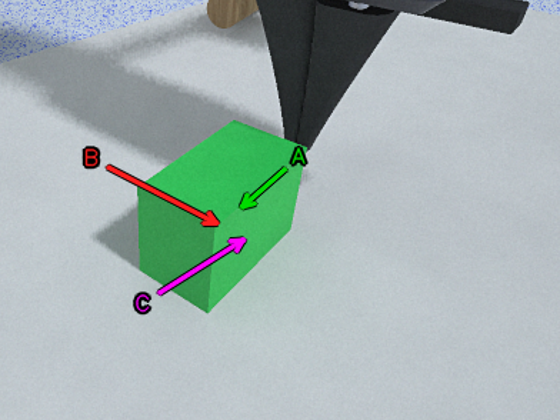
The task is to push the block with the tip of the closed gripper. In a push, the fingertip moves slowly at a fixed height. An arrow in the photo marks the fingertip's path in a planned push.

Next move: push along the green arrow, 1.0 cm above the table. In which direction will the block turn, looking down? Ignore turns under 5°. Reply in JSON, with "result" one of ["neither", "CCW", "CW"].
{"result": "neither"}
